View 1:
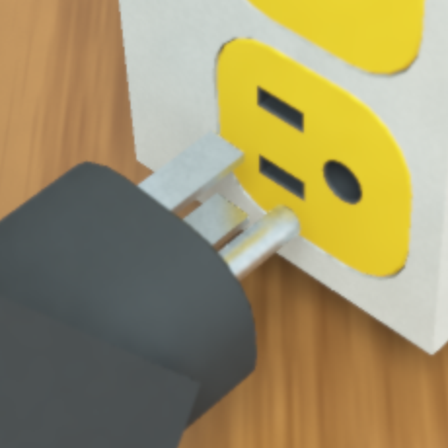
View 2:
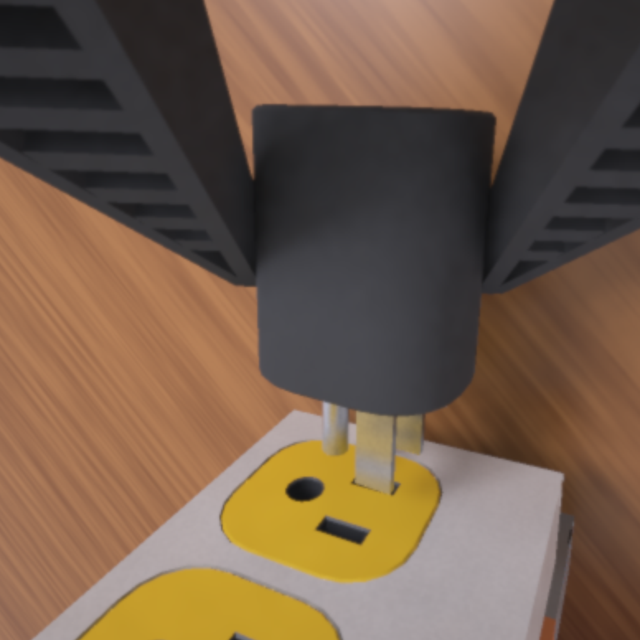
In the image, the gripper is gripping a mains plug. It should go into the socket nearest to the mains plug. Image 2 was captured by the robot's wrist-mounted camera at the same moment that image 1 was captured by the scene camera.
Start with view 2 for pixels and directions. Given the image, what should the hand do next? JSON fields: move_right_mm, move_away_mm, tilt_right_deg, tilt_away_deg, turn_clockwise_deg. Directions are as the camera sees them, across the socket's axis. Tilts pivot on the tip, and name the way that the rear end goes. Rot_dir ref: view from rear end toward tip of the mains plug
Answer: {"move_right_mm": -5.6, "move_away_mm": -2.1, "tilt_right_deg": -3, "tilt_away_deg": -2, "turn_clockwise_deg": -2}
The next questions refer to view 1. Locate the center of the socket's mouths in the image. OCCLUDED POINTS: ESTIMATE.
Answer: (309, 161)
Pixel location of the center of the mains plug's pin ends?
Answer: (259, 195)
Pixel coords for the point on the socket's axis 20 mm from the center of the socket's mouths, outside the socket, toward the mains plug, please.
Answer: (205, 242)
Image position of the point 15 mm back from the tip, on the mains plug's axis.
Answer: (179, 258)
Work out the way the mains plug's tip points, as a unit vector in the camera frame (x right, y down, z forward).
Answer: [0.69, -0.57, 0.44]
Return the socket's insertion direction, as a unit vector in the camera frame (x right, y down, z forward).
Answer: [0.67, -0.55, 0.50]
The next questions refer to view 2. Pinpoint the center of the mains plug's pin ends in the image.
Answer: (364, 459)
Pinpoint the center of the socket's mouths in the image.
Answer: (333, 497)
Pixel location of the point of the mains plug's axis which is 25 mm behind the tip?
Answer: (368, 325)
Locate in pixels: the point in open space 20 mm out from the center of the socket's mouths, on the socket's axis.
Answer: (328, 395)
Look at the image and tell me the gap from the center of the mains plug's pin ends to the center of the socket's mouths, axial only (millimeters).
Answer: 5.9
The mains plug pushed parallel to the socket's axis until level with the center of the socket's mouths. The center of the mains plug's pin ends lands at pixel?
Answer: (365, 487)
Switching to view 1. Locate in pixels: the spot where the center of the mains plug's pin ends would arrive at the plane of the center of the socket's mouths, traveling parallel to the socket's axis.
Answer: (288, 172)
